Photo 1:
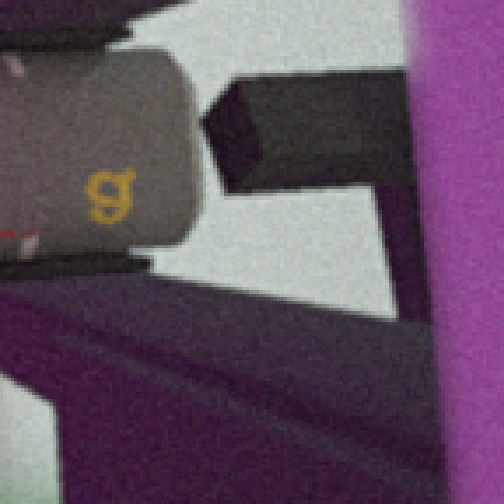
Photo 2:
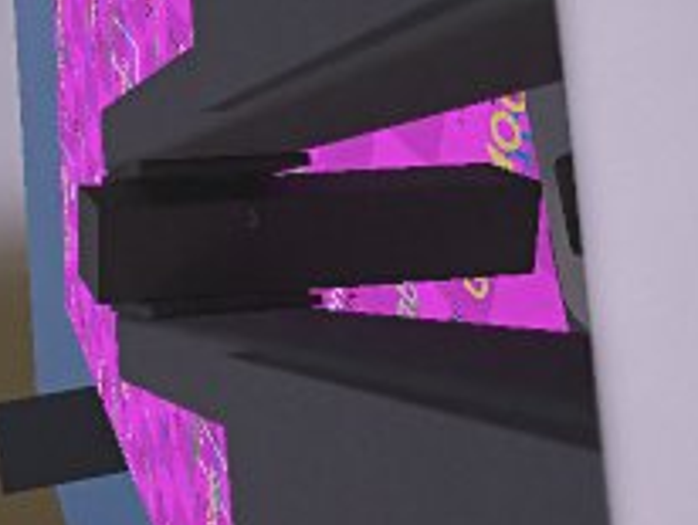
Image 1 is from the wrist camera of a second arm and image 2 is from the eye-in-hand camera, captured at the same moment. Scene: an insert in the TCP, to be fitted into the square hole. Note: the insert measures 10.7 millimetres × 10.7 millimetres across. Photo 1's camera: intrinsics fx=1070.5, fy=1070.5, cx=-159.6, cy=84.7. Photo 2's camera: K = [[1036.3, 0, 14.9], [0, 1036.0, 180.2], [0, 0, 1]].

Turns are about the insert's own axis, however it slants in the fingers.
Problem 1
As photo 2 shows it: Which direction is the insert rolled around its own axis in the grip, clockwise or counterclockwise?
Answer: clockwise
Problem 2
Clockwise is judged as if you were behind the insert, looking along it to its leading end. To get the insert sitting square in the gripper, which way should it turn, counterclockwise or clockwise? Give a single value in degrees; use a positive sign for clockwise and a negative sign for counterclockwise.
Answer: -18
